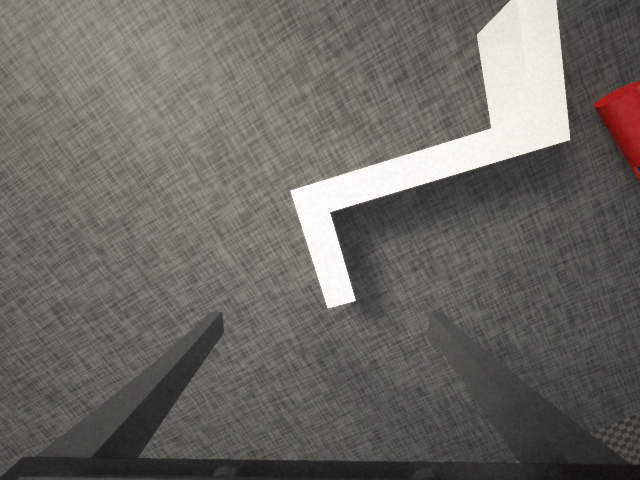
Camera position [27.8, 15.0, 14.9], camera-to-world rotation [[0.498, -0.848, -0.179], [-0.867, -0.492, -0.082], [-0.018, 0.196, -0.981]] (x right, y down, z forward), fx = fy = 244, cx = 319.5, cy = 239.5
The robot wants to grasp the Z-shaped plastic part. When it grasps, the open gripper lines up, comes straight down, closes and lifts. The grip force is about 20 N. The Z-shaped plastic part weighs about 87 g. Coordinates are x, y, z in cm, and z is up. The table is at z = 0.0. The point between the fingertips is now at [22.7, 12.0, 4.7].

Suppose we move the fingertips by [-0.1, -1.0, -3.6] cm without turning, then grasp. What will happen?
It slips out as the fingers close.
